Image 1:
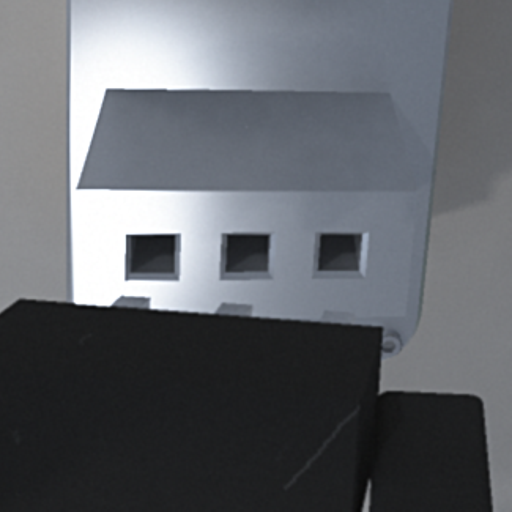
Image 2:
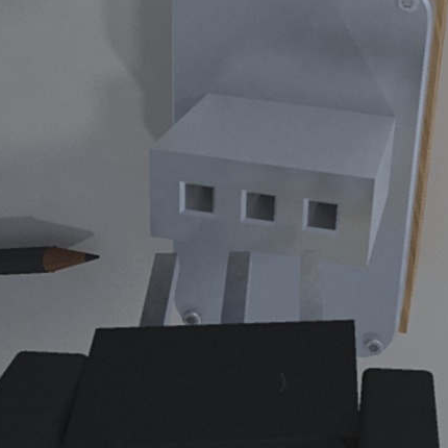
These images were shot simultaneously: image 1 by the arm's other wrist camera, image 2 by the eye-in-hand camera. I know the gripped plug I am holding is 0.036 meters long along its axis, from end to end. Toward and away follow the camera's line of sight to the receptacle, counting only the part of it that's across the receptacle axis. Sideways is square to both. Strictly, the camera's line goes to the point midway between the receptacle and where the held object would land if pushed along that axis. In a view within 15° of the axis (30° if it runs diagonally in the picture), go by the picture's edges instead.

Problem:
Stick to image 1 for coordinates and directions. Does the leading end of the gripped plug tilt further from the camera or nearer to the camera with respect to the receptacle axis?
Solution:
further
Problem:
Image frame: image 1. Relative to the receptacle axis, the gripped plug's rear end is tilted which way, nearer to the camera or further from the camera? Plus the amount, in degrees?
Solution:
17.3° nearer
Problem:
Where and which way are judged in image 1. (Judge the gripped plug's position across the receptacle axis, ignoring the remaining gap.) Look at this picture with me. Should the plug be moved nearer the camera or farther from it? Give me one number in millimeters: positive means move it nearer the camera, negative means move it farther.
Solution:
-1 mm
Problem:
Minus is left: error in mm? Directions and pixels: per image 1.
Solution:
-1 mm
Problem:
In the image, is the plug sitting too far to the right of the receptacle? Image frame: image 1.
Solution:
No
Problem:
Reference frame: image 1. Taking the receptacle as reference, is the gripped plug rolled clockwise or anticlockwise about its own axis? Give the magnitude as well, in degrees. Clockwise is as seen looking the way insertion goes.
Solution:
0.7° anticlockwise
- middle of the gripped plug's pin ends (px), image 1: [236, 319]
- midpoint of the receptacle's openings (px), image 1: [247, 256]
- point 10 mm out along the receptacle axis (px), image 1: [247, 302]
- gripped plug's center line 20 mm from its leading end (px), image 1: [190, 385]
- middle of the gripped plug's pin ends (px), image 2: [240, 258]
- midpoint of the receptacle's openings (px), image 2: [259, 208]
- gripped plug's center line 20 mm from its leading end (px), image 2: [229, 363]
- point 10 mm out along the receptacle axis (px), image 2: [242, 235]
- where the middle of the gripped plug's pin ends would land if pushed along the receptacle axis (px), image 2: [265, 215]
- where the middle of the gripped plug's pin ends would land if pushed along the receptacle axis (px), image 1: [237, 248]
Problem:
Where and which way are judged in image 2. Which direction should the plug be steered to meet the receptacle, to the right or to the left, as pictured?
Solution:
It should be steered to the left.
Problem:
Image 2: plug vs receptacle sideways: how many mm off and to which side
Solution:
2 mm, right
